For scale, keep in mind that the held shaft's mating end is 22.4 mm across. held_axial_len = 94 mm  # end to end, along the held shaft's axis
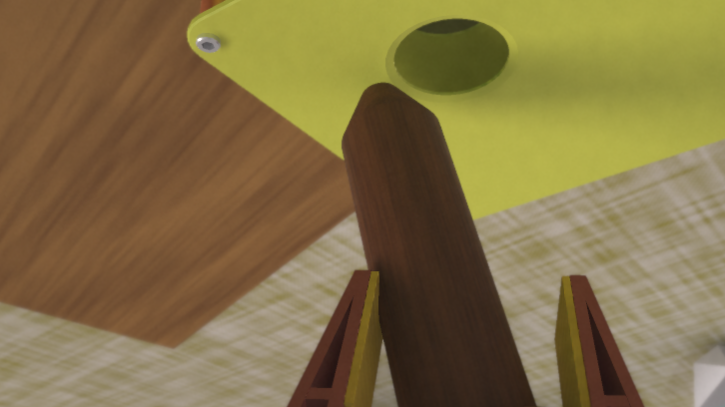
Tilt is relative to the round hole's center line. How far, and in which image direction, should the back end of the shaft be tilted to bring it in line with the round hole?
10° to the left
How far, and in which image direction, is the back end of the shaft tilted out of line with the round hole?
10° to the right
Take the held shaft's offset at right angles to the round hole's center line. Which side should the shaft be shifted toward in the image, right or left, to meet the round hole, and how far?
Right, 17.4 mm
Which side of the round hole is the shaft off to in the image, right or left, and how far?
Left, 17.4 mm
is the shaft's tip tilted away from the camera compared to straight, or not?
yes
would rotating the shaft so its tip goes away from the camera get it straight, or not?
no
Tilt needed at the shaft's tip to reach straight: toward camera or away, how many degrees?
Toward, 7°
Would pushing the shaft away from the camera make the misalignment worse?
Yes
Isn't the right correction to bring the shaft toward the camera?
Yes
